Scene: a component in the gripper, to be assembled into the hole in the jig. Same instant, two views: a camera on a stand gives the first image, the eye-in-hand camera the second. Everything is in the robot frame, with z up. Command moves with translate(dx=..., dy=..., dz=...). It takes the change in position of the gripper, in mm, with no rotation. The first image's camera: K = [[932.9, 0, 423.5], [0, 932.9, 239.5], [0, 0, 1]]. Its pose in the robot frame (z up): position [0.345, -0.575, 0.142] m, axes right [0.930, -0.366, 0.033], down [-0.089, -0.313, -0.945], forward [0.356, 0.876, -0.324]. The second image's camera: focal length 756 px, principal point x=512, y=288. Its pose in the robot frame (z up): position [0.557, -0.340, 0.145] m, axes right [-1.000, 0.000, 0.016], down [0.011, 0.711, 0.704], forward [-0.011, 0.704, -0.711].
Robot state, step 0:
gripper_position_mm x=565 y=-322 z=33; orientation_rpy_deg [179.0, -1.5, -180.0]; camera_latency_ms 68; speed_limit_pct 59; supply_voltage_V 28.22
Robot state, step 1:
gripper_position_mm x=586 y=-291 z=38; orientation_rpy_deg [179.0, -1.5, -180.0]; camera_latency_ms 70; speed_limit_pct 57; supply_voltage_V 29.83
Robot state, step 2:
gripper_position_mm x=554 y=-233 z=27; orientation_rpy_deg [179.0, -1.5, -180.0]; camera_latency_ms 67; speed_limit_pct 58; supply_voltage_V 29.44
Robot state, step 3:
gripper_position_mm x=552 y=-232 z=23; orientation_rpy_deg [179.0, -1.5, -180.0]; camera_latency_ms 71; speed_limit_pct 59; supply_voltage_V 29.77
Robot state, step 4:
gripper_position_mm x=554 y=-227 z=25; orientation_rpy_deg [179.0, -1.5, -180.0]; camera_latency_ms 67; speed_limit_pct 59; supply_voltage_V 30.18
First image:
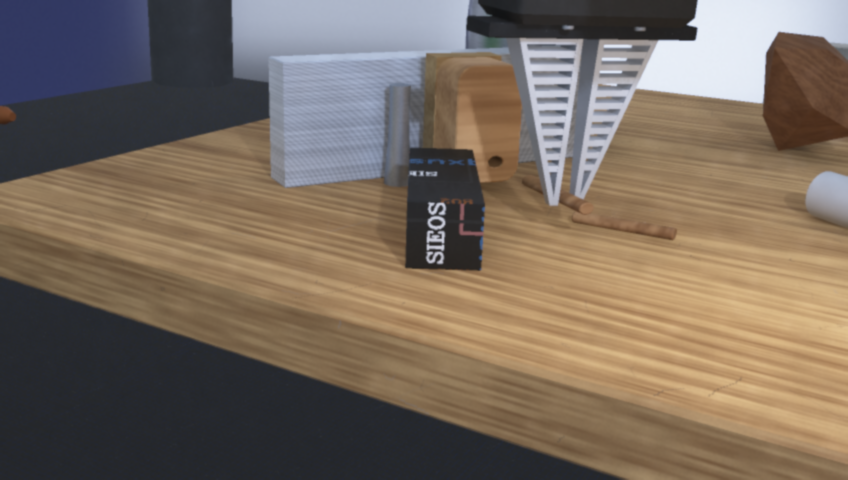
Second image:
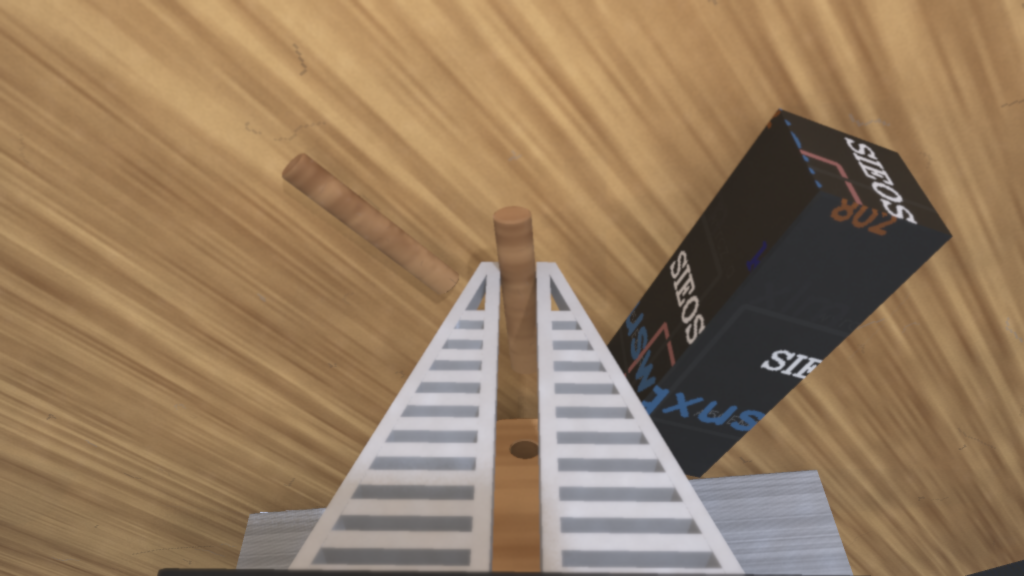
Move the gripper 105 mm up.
translate(dx=0, dy=0, dz=105)
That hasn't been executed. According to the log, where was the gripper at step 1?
x=586 y=-291 z=38
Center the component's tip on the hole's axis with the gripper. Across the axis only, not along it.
translate(dx=0, dy=0, dz=0)
